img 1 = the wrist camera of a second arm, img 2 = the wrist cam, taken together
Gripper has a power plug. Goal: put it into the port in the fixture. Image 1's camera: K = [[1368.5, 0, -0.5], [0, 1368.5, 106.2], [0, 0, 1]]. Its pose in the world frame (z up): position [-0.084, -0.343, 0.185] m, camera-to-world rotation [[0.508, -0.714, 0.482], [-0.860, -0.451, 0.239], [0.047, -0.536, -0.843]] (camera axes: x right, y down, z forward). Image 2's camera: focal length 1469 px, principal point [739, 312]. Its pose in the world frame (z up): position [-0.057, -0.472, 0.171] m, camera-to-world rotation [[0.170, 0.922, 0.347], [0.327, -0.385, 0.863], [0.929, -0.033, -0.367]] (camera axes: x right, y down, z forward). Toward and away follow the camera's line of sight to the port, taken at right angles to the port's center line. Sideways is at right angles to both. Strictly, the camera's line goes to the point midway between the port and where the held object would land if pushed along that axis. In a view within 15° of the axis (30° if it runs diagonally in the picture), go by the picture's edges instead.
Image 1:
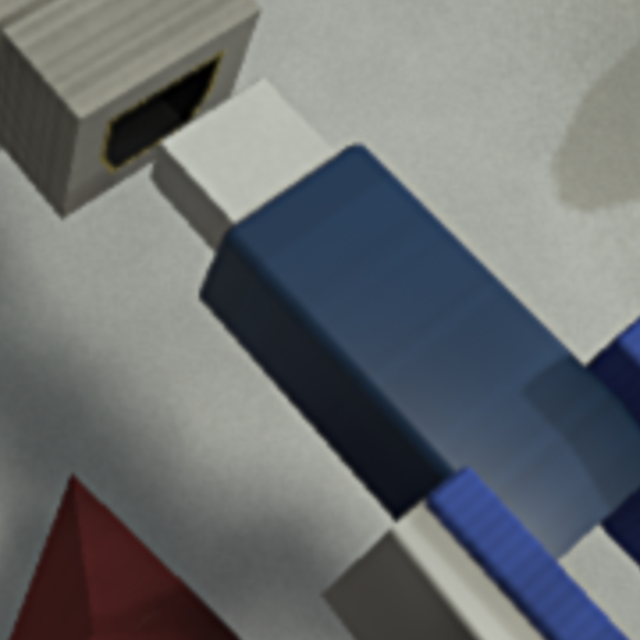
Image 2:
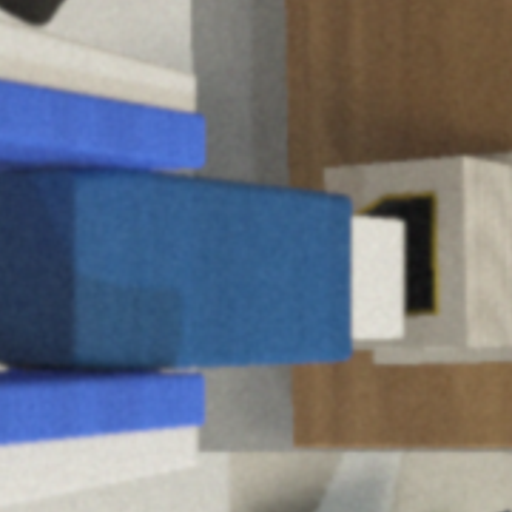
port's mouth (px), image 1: [158, 118]
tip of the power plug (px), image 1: [200, 138]
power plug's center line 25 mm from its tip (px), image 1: [366, 314]
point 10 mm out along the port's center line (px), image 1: [220, 186]
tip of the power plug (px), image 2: [364, 280]
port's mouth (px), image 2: [394, 255]
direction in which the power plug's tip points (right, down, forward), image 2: [0.37, 0.00, 0.93]
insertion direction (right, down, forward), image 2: [0.37, 0.01, 0.93]
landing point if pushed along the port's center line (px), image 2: [381, 281]
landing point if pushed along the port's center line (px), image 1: [178, 113]
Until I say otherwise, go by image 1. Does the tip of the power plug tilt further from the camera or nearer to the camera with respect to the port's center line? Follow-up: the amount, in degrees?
0°
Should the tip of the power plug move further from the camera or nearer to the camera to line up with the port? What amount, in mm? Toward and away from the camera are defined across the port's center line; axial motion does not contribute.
3.2 mm nearer
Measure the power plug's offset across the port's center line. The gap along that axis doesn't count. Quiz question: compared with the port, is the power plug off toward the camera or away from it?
Away from it
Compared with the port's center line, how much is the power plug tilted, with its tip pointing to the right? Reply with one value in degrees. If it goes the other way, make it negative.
-1
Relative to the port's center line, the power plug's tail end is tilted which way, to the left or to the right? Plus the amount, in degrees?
1° right
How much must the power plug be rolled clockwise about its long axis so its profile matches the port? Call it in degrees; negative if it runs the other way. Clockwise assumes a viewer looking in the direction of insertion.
-2
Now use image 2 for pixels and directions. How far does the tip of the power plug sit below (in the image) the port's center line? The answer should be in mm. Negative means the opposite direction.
3.4
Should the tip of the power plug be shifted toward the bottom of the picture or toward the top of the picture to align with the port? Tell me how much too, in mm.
3.4 mm up
